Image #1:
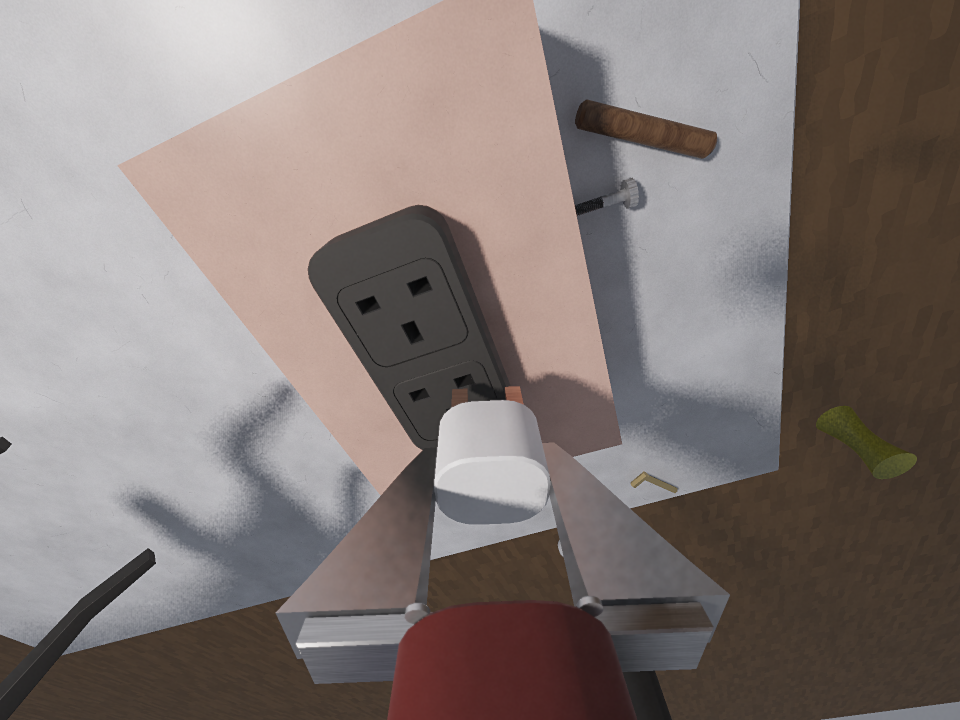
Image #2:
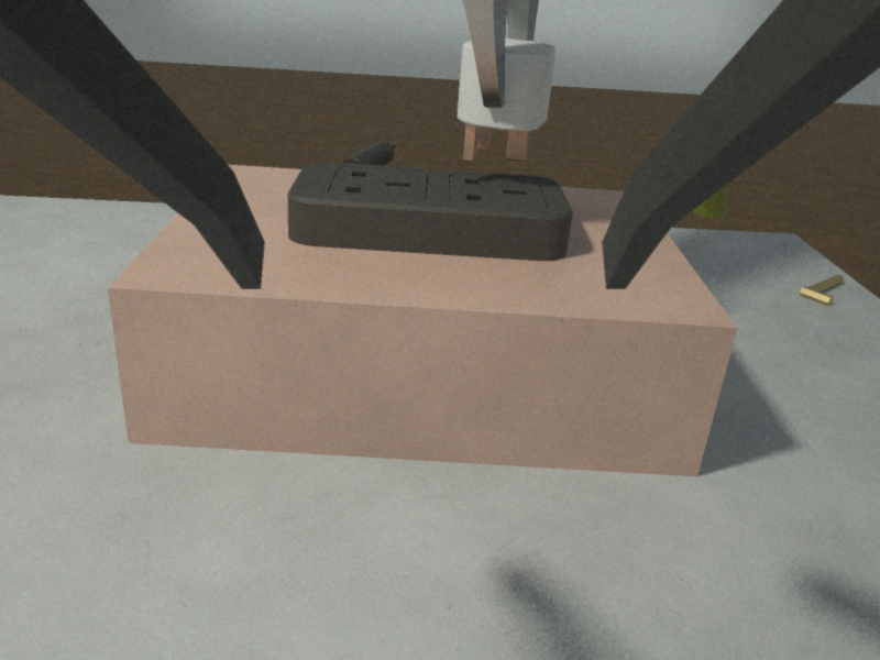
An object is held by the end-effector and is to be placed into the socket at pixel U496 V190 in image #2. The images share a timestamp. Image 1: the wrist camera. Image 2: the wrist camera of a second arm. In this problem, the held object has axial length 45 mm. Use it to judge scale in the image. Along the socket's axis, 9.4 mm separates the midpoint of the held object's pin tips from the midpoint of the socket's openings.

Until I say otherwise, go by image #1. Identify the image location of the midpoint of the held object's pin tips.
(486, 408)

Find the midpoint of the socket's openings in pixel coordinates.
(449, 403)

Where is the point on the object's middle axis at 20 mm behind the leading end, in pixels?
(488, 441)

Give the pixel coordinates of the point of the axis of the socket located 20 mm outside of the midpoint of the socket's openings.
(447, 434)

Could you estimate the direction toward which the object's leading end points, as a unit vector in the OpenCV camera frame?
[-0.02, -0.55, 0.84]

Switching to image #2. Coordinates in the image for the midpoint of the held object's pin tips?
(498, 156)

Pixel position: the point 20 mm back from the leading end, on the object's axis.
(503, 108)

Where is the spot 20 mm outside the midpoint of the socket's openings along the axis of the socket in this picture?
(501, 141)

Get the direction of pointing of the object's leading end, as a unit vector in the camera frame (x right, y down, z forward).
[-0.07, 0.89, 0.45]

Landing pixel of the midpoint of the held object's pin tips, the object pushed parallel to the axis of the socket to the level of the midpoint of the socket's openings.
(496, 178)

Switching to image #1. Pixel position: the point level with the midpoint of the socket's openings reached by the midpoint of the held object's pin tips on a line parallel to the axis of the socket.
(485, 394)

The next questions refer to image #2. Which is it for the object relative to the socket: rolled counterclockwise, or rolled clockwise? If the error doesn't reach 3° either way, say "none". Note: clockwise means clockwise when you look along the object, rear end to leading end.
clockwise

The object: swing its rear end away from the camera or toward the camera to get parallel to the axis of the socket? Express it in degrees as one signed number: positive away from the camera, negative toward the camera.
0

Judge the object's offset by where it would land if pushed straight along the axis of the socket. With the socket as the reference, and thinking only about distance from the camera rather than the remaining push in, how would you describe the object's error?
Further from the camera than the target

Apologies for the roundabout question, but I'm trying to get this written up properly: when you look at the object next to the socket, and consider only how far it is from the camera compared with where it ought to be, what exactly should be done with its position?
Move it closer to the camera

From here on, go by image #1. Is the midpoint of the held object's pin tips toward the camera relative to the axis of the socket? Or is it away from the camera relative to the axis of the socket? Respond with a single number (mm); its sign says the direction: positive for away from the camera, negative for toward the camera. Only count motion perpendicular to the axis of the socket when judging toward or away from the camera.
-5.2

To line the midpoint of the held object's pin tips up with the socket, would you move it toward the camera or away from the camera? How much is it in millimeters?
away, 5.2 mm

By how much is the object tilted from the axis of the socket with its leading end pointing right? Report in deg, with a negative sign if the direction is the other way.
0
